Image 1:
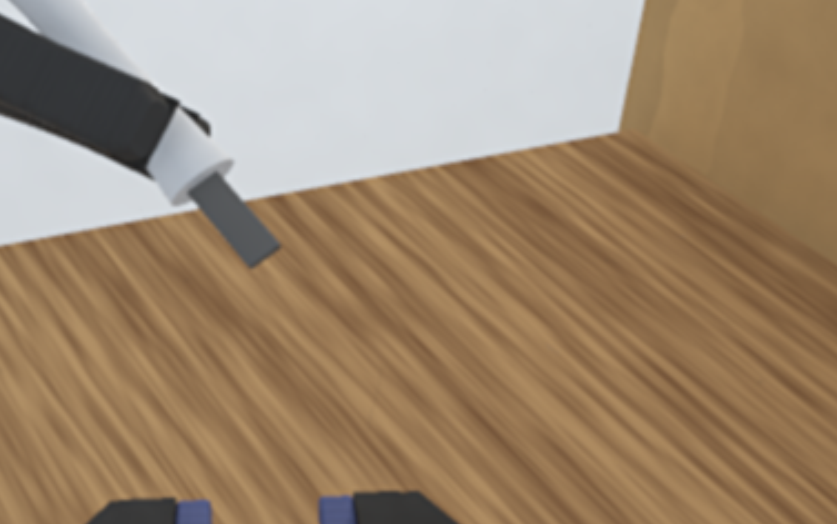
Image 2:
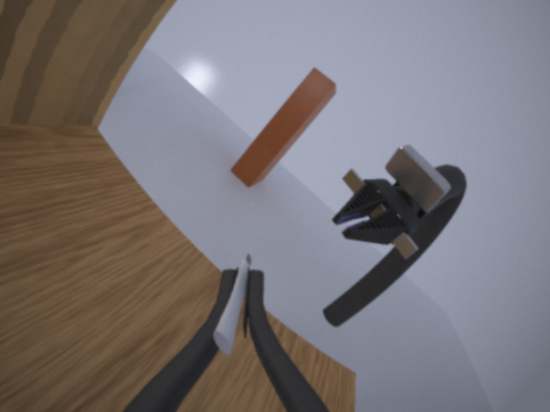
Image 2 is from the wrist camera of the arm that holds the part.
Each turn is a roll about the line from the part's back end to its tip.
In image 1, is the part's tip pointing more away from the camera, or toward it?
toward

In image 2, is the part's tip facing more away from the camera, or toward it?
away

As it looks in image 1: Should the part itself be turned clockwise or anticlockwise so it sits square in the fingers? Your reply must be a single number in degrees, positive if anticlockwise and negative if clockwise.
19

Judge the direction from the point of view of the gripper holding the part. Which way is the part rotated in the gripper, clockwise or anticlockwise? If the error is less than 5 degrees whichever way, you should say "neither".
anticlockwise

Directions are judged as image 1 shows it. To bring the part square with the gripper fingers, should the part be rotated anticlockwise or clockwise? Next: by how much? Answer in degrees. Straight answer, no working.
anticlockwise, 19 degrees
